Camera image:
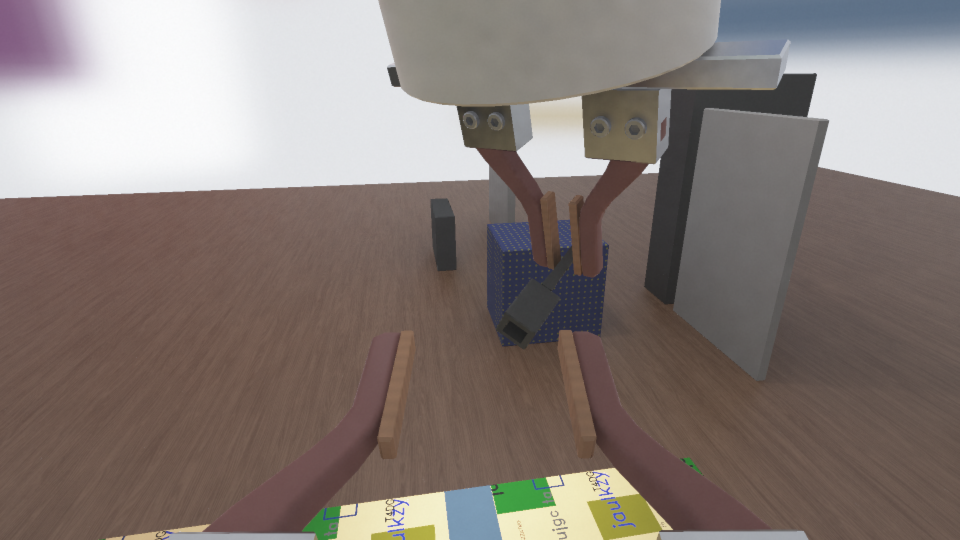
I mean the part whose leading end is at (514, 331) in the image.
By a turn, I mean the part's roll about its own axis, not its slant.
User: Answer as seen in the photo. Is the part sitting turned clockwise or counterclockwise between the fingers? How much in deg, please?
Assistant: clockwise, 29.6°
